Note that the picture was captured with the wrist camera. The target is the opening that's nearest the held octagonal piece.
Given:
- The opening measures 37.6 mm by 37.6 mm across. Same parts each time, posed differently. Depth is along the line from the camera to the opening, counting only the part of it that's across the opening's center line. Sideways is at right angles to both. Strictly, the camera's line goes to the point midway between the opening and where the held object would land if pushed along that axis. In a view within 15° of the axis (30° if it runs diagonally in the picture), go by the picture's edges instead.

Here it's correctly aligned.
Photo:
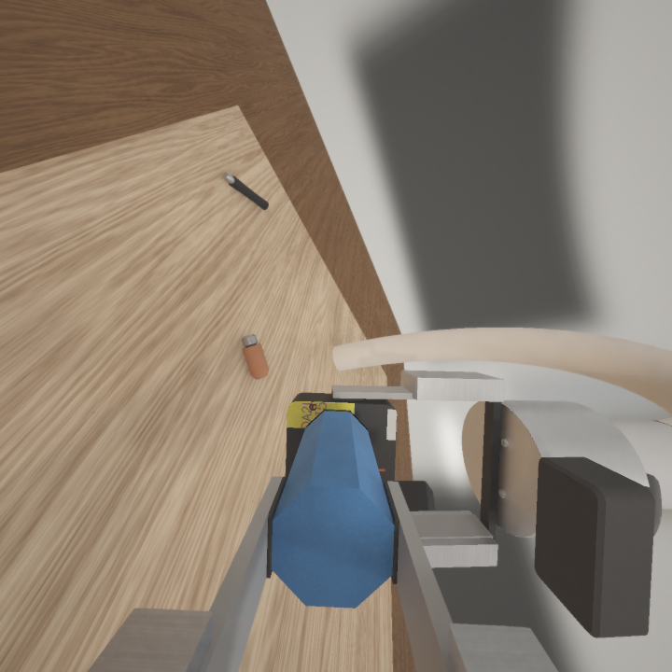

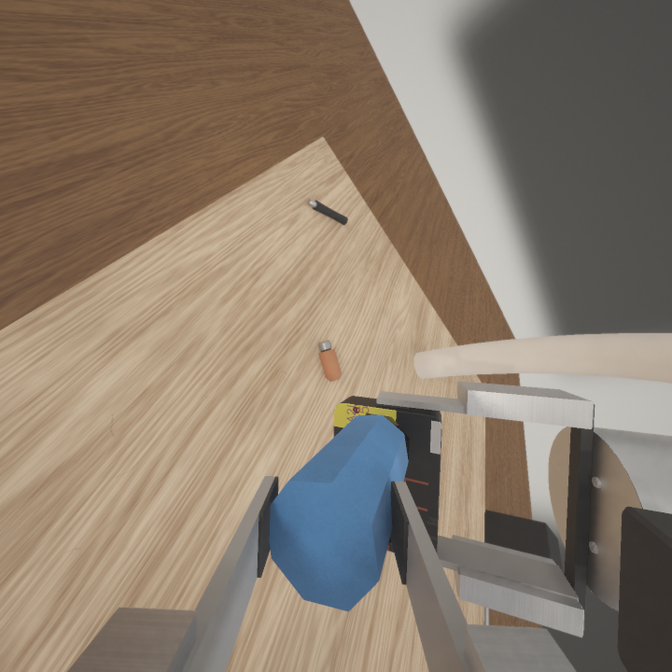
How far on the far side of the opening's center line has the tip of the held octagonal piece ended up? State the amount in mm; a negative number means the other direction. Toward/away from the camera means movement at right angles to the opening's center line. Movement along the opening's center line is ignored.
-3
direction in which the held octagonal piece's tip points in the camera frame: [0.37, 0.01, 0.93]

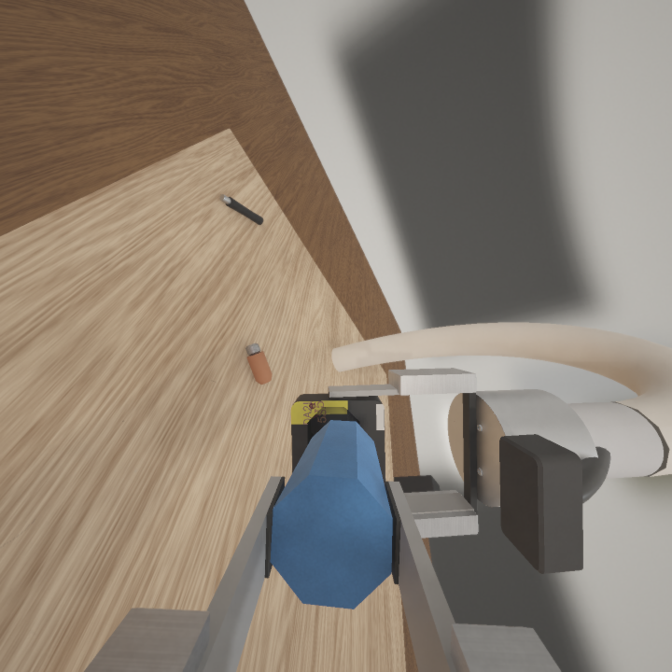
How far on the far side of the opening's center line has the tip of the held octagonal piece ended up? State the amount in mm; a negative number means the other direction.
0
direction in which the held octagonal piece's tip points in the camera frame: [0.07, 0.09, 0.99]

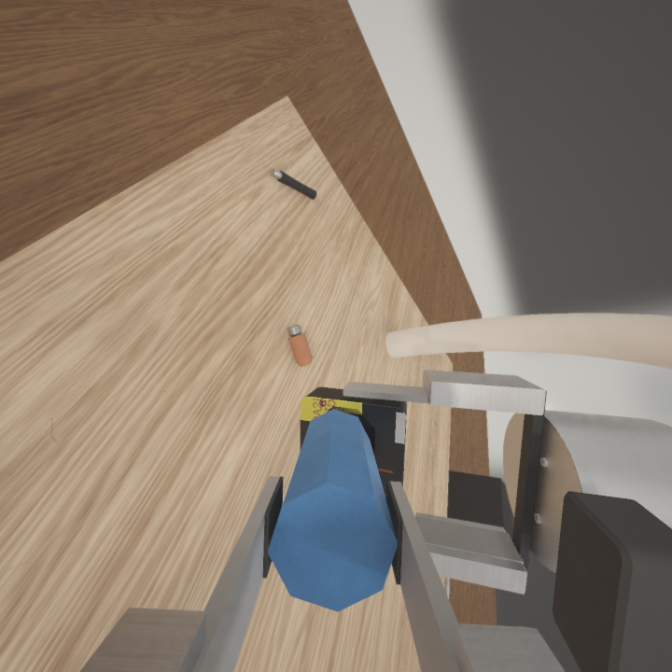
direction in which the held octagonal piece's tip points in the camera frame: [0.02, -0.02, 1.00]

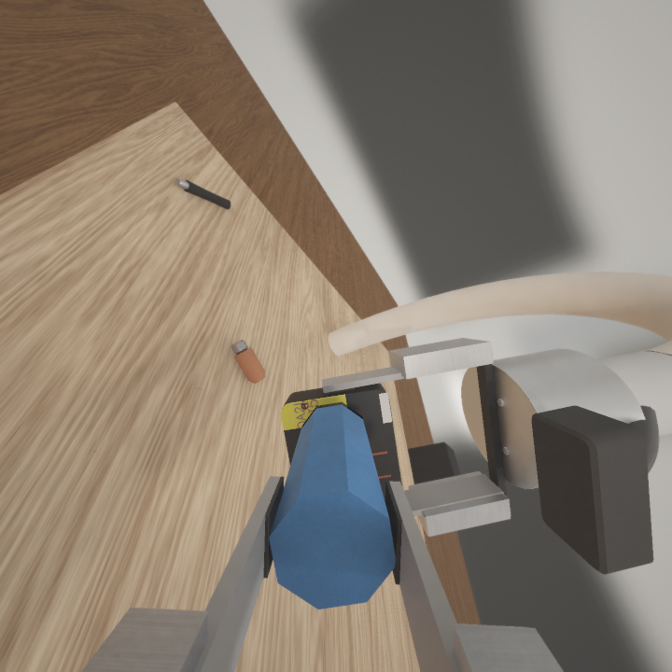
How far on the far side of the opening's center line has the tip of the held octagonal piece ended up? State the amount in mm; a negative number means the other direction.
0
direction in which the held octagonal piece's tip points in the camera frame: [0.00, -0.08, 1.00]

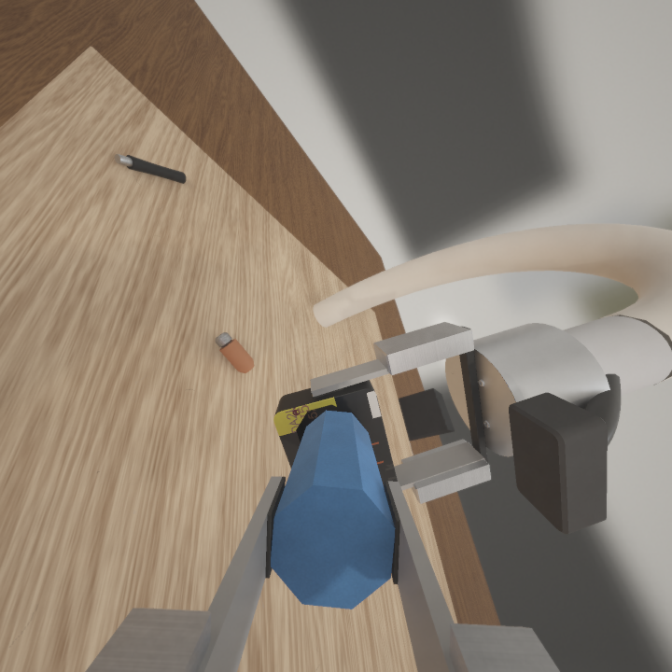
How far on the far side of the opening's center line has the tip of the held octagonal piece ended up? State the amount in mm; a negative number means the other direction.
-1
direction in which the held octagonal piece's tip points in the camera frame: [0.02, -0.02, 1.00]

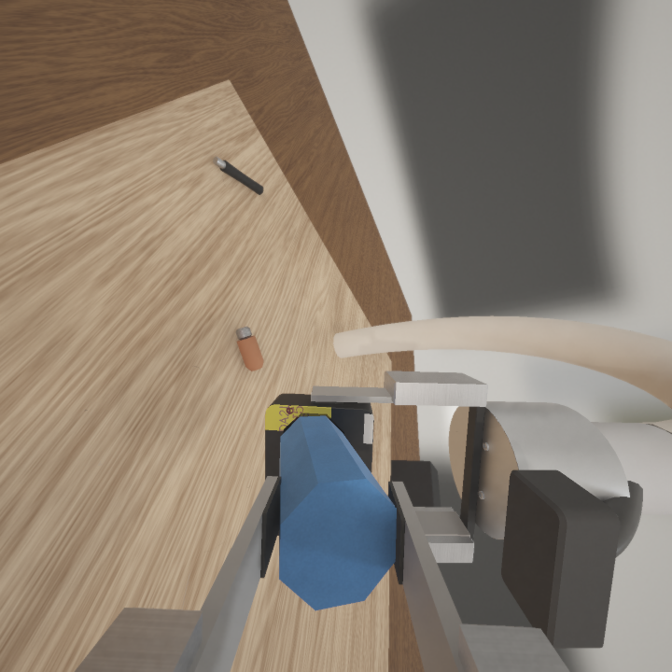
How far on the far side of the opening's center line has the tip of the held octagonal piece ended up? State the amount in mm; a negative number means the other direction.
0
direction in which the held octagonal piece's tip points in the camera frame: [-0.21, 0.04, 0.98]

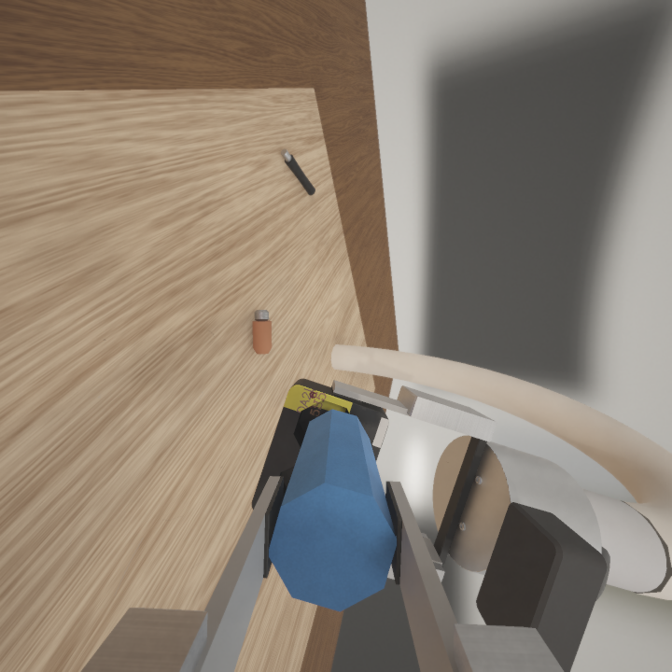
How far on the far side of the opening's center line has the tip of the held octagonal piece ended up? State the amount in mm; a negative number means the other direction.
2
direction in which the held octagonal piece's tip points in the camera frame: [0.02, -0.02, 1.00]
